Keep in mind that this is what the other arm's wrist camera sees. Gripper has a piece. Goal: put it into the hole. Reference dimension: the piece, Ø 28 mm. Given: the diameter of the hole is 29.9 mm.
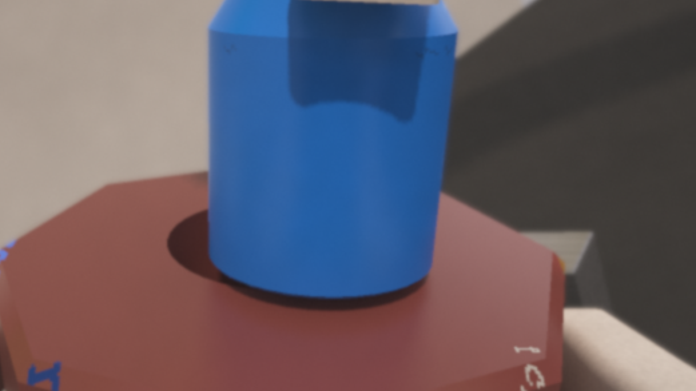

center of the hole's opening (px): (276, 239)
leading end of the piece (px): (319, 255)
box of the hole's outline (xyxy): [167, 200, 388, 290]
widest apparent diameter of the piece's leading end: 214 px
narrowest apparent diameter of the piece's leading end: 76 px
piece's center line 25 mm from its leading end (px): (329, 52)
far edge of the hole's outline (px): (280, 200)
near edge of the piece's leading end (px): (320, 298)
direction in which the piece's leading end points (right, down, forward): [0.00, 0.93, 0.37]
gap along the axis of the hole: 1.1 mm
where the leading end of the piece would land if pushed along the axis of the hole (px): (318, 263)
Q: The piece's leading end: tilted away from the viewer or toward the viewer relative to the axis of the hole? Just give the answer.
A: toward
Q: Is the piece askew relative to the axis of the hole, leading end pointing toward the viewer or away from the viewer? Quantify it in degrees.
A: toward, 4.2°
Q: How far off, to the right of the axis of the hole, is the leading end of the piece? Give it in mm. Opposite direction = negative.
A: 5.6
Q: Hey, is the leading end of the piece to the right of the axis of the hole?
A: yes
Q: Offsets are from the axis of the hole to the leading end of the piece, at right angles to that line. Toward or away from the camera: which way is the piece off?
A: Toward the camera
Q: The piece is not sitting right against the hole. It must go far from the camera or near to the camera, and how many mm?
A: Far from the camera, by 6.8 mm.
